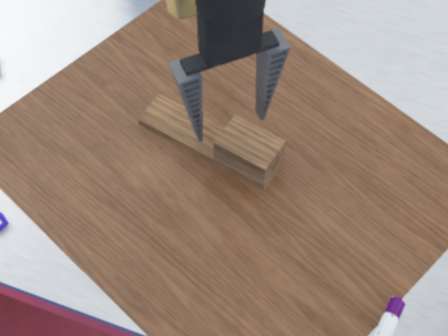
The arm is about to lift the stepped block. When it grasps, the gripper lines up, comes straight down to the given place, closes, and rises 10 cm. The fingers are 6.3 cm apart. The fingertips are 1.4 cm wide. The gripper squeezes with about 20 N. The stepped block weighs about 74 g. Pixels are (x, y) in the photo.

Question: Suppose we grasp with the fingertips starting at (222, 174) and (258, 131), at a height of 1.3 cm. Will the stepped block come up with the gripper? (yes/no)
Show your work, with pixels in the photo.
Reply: Way in: clear.
The fingers overlap it by 2.6 cm from their tips.
Width at the pads: 3.9 cm
Once gripped, the pads press on it head-on.
Weight: about 74 g
Center of mass: (230, 145), 1.2 cm horizontally from the middle of where it's gripped
The pads can hold that.
Answer: yes
